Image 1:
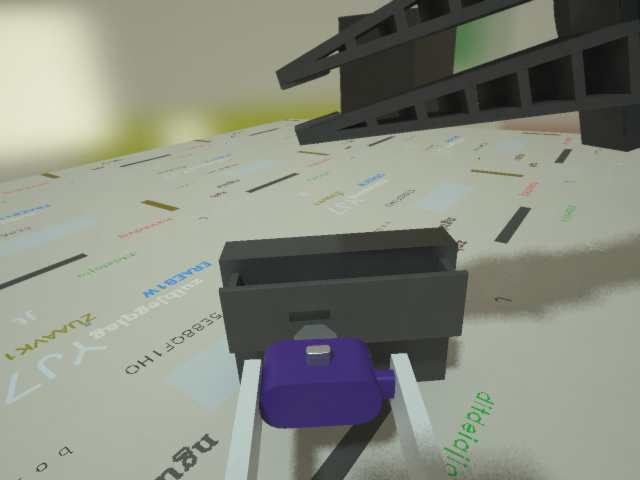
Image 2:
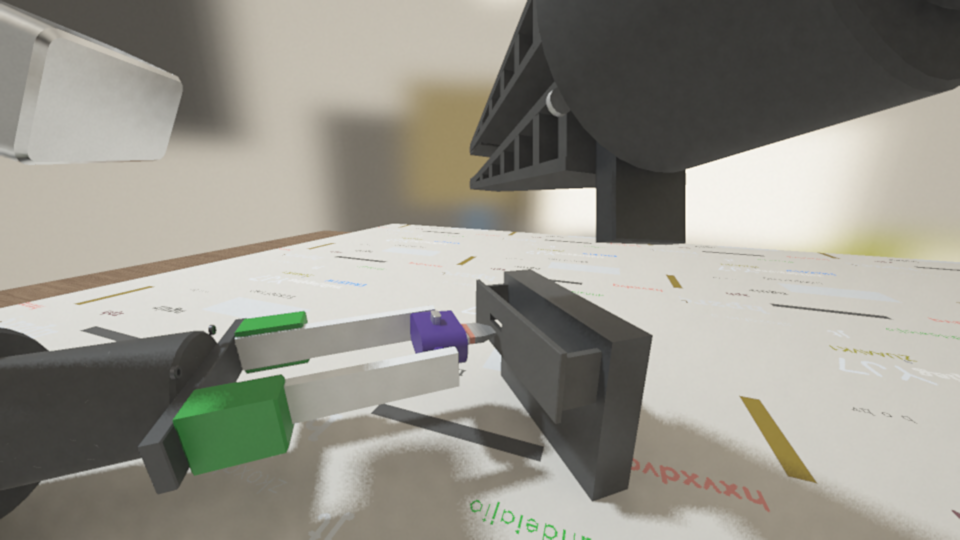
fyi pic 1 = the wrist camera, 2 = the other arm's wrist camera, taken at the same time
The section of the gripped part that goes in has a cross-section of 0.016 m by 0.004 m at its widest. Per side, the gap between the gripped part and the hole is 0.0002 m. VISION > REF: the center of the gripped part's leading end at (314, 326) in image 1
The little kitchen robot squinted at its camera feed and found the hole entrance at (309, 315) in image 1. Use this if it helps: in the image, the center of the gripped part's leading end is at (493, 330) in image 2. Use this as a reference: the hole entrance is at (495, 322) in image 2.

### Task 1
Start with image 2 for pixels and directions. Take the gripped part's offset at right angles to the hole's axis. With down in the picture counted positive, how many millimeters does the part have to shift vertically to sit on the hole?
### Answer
-4.4 mm
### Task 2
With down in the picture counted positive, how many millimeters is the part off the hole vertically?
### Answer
4.4 mm
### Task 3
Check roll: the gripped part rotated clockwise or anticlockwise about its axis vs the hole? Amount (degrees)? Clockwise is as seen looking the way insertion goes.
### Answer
clockwise, 2°
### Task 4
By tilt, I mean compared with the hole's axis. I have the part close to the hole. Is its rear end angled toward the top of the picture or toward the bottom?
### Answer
Top
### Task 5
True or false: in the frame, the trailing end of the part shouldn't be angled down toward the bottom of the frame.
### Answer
False
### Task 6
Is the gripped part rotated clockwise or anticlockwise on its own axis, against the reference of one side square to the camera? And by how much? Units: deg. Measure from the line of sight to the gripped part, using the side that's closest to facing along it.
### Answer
clockwise, 29°
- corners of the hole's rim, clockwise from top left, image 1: (288, 312), (330, 309), (330, 318), (289, 321)
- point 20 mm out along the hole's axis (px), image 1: (311, 348)
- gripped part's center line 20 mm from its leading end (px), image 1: (317, 358)
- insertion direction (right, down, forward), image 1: [-0.05, -0.41, 0.91]
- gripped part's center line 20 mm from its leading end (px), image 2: (457, 334)
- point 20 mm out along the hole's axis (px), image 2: (460, 327)
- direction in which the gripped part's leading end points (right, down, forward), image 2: [0.94, -0.04, 0.34]
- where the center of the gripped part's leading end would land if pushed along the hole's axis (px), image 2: (496, 330)
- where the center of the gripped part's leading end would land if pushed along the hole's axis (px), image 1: (314, 323)
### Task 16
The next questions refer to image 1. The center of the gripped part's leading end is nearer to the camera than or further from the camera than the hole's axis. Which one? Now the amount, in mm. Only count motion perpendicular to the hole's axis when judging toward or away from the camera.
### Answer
further, 4.1 mm
